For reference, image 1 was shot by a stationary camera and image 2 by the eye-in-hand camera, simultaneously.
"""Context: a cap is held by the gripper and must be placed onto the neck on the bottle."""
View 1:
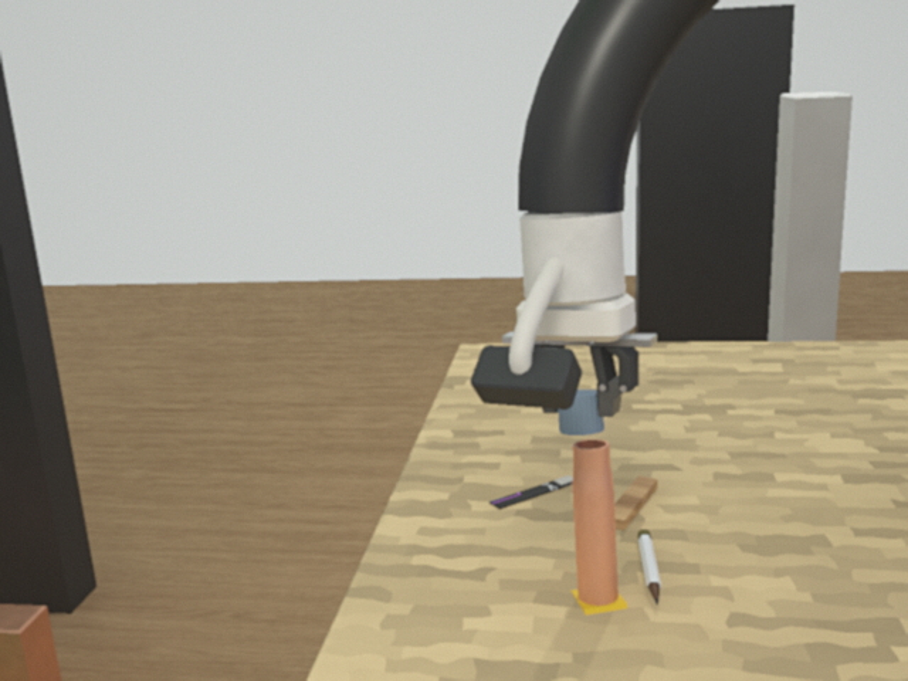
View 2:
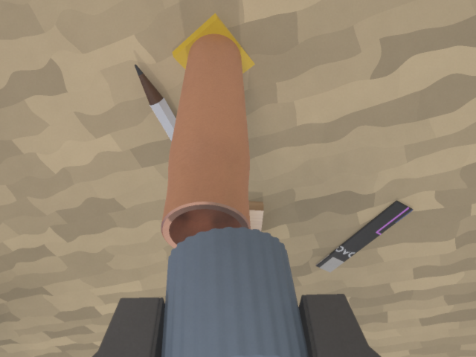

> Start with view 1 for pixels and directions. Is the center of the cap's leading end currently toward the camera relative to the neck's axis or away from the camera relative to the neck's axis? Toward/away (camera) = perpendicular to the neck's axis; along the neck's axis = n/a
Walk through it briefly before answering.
View 1: leading end at (581,430), neck at (591,444)
View 2: leading end at (228,260), neck at (206,233)
Let g be the gap along the axis, d the offset away from view 1's camera, and s the offset to the right in view 1
s ≈ -6.1 mm
In view 1 it looks 9.8 mm out along the axis: 0.96 g + 0.29 d = 9.8
In view 2 it looks 6.5 mm across the axis (right is positive): 0.44 d - 0.9 s = 6.5
Solving: g = 9.5 mm, d = 2.3 mm
Answer: away
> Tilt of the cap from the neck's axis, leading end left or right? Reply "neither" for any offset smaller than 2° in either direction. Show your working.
Leading end at (581,430)
20 mm back along its center line: (579,403)
If it were straight, that would be at (580,404)
The difference has a component of 0.7 px left
At about 1.39 px/mm, that's 0.7 / 1.39 = 0.5 mm
Its back end leans asin(0.5 / 20) = 1° that way, so its leading end points right
Answer: neither
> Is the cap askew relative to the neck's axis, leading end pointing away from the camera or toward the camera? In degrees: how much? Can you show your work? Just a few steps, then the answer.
If it were straight, the cap would be seen about 74° from end-on
It's seen about 78° from end-on
Its back end leans 78 - 74 = 4° away from the camera, so its leading end points toward the camera
Answer: toward, 4°
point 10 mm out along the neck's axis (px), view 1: (590,430)
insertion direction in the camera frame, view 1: [0.07, 0.98, 0.17]
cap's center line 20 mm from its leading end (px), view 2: (233,338)
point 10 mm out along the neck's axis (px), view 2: (204,262)
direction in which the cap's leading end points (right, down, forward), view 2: [-0.07, -0.72, 0.69]
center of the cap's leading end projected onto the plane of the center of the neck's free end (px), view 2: (227,232)
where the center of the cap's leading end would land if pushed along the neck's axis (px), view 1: (582,443)
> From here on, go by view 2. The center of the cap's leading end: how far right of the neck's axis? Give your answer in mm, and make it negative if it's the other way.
6.5
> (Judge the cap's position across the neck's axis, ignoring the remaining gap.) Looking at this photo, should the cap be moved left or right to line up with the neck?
It should be moved left.
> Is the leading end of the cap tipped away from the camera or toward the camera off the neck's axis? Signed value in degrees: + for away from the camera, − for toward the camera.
-3
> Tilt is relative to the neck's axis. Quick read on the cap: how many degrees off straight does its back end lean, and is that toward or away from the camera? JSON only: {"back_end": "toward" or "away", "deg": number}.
{"back_end": "away", "deg": 3}
